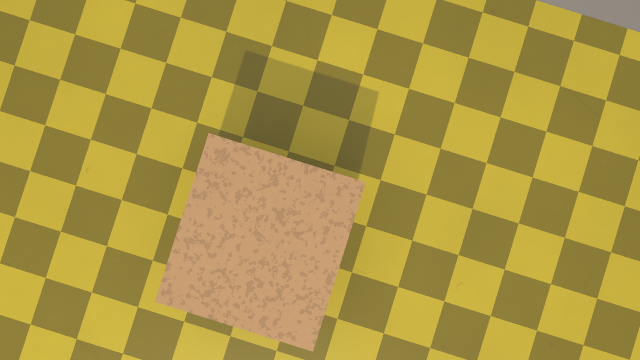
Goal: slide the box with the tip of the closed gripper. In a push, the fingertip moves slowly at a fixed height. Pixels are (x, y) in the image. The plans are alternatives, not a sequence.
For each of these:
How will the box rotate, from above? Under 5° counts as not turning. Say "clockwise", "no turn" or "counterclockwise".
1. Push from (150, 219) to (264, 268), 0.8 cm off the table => counterclockwise
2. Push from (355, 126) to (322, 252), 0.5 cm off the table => clockwise
